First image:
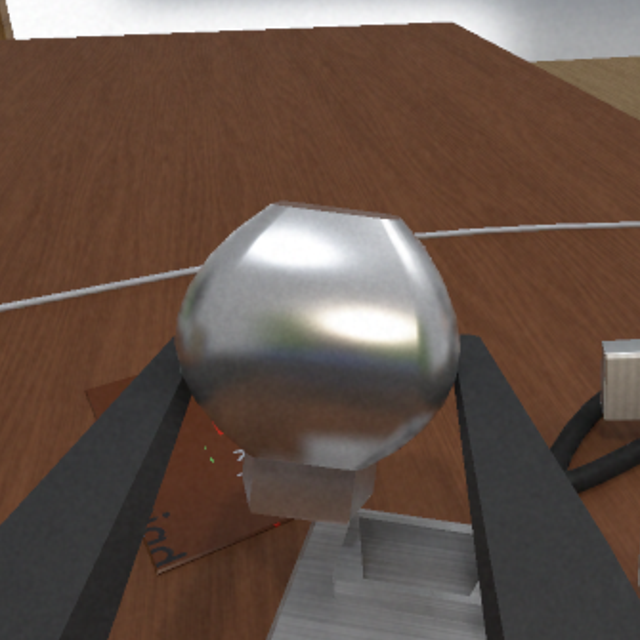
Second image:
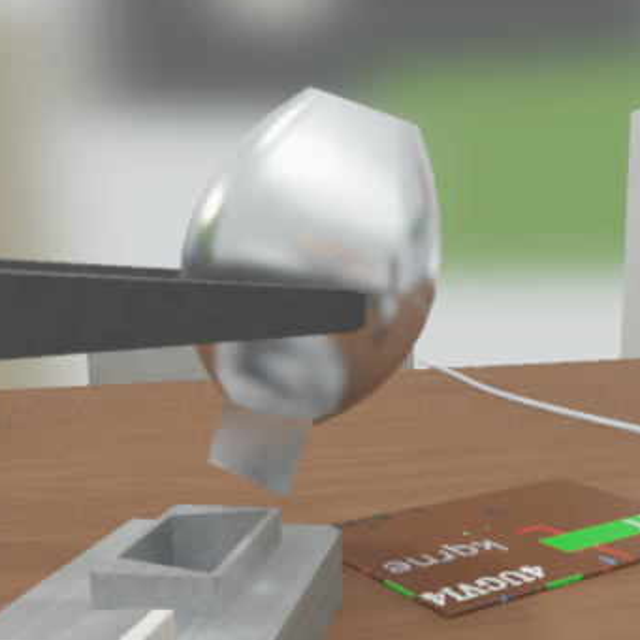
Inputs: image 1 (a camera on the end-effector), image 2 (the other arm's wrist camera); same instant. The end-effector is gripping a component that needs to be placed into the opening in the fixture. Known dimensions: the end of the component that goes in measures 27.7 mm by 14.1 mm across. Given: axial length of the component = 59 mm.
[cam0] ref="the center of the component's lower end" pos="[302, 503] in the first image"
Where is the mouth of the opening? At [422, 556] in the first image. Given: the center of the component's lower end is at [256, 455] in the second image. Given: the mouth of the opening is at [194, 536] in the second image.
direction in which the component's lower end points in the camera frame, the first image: [-0.13, 0.98, 0.16]
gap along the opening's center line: 6.6 mm
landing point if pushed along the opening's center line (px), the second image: [257, 492]
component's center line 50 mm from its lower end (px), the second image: [345, 170]
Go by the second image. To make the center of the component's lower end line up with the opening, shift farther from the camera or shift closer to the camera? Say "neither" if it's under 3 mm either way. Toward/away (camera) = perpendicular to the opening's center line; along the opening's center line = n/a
closer
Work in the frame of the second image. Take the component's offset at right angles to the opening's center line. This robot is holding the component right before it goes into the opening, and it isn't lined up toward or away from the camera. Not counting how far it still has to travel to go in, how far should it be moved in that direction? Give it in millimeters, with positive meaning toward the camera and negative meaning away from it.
+22.7 mm
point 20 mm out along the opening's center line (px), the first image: [424, 478]
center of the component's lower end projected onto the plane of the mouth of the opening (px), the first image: [304, 528]
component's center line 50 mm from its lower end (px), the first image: [332, 258]
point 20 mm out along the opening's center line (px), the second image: [186, 402]
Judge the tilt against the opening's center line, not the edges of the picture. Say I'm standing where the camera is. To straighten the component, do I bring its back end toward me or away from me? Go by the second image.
Away
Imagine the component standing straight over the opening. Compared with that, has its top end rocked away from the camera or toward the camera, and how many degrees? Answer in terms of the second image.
Toward the camera, 10 degrees.
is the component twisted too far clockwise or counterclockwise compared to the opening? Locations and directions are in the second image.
counterclockwise
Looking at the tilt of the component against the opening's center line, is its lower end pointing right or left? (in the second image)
left
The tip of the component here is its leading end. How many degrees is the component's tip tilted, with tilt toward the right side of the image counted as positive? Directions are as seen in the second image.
-18°
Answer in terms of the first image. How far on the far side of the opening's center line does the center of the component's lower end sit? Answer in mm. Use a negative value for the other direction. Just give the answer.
8.4
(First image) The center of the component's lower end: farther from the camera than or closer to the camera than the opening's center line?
farther
